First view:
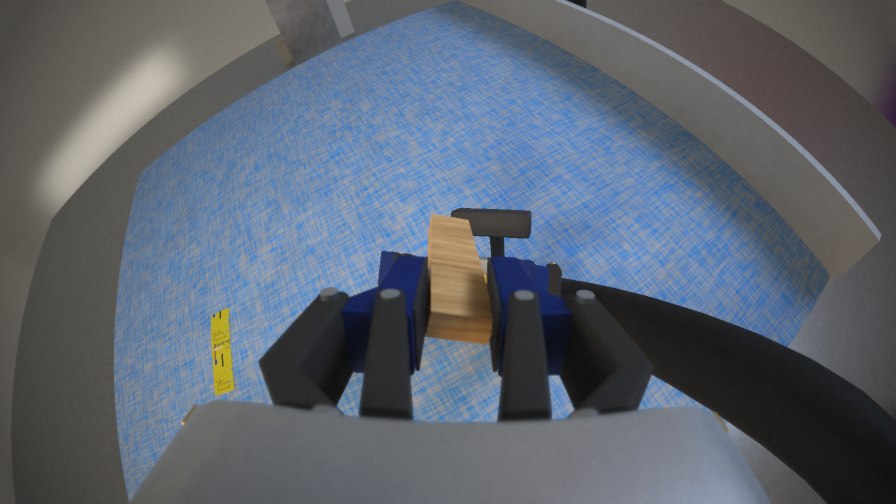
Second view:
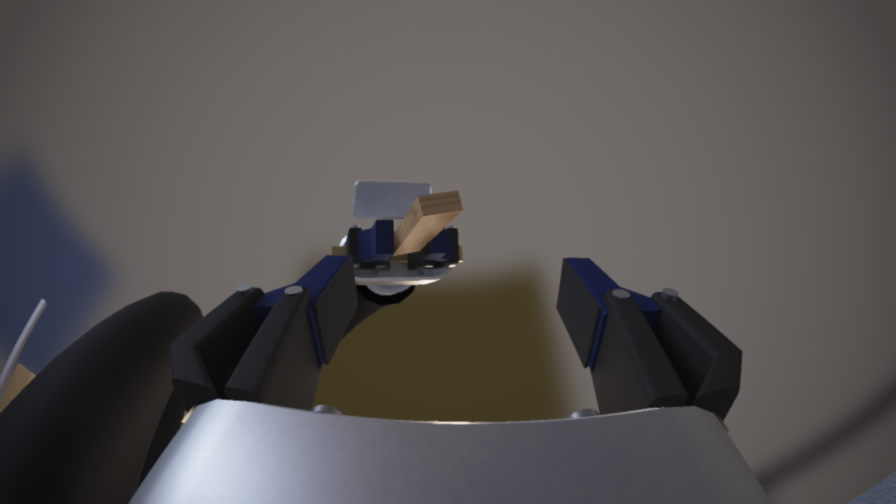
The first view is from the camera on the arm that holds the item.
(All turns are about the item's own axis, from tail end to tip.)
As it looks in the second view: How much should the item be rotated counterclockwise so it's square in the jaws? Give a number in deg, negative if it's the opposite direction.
-11
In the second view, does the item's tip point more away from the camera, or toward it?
toward
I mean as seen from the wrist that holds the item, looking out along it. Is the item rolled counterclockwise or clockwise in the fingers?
clockwise
